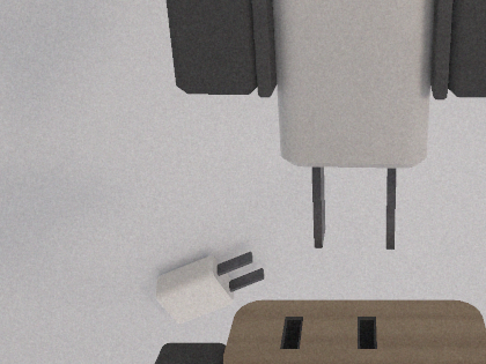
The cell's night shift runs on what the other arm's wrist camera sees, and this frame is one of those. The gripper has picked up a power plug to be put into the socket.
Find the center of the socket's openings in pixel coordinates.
(329, 332)
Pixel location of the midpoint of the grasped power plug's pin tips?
(354, 240)
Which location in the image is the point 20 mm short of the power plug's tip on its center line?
(354, 139)
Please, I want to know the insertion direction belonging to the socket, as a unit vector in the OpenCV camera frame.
[0.00, 0.92, 0.39]
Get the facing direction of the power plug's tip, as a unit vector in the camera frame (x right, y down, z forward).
[0.00, 0.92, 0.39]
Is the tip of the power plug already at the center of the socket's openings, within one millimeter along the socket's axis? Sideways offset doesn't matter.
no
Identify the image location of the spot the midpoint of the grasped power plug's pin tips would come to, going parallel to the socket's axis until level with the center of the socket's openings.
(355, 286)
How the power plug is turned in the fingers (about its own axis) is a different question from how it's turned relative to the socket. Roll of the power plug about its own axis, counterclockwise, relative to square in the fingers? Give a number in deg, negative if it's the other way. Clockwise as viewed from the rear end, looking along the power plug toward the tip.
0
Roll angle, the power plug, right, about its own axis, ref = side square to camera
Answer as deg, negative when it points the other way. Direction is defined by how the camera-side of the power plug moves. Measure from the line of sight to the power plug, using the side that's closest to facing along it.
-2
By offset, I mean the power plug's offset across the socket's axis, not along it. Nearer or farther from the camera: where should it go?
nearer
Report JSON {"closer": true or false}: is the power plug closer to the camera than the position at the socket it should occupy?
{"closer": false}
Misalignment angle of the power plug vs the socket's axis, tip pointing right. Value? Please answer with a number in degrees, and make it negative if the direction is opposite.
0
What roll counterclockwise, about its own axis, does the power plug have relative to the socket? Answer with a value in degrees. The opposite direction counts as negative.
-2
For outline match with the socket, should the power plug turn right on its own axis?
yes
